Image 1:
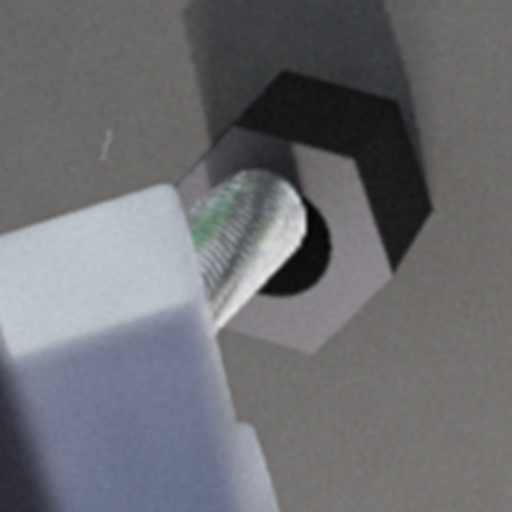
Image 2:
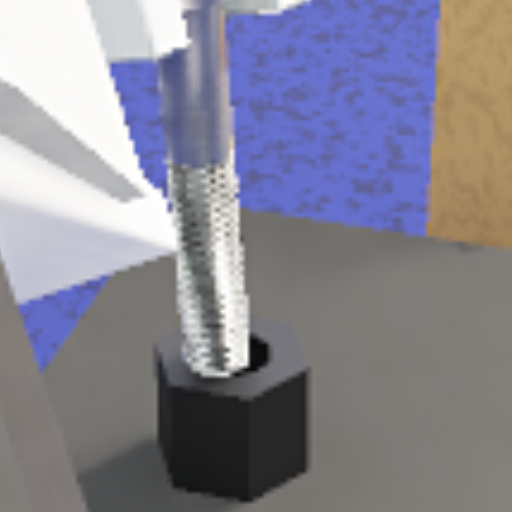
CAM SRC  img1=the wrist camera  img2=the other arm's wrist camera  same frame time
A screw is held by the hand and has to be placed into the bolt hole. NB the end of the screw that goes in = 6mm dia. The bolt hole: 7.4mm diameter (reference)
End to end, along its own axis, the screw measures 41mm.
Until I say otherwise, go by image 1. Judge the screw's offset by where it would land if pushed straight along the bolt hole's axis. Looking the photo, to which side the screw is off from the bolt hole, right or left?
Left
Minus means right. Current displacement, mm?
0.8 mm
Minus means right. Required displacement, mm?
-0.8 mm
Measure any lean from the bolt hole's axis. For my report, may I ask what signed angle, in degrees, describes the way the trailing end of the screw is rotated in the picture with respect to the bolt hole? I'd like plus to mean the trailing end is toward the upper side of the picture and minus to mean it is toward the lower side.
+4°
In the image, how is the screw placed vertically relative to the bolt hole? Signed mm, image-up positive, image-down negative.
+1.7 mm
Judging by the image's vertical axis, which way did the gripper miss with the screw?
Up
